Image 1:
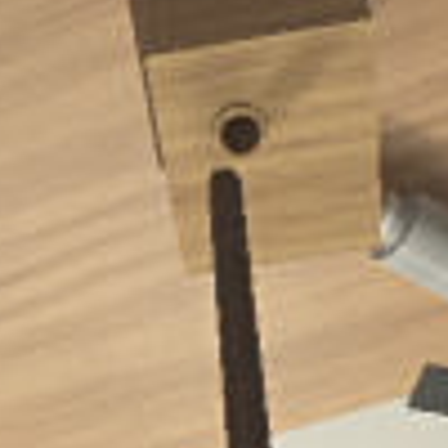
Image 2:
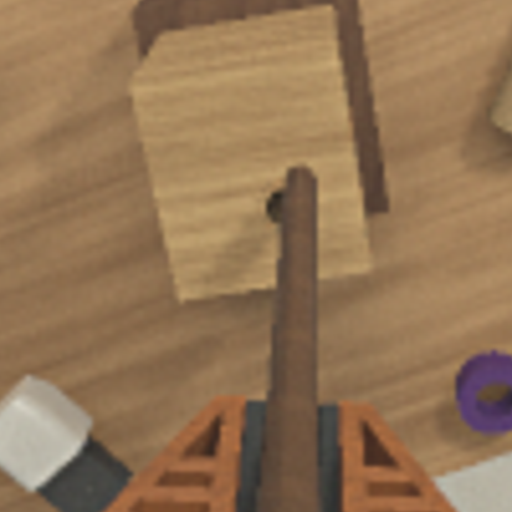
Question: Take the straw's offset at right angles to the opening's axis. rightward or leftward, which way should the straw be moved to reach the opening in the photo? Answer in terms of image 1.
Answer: rightward
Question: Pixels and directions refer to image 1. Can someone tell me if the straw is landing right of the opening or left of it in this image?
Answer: It's landing left of it.
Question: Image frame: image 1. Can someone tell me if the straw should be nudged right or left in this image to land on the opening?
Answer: It should be nudged right.
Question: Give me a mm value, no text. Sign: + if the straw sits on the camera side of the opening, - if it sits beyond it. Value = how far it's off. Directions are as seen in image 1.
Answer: -5.5
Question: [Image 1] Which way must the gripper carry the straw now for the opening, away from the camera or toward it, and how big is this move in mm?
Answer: Toward the camera, 5.5 mm.
